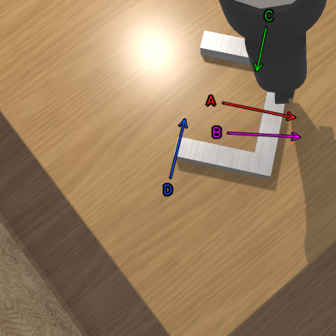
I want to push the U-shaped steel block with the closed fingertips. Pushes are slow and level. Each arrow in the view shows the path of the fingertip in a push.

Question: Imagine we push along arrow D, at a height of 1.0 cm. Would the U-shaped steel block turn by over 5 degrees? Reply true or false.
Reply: true
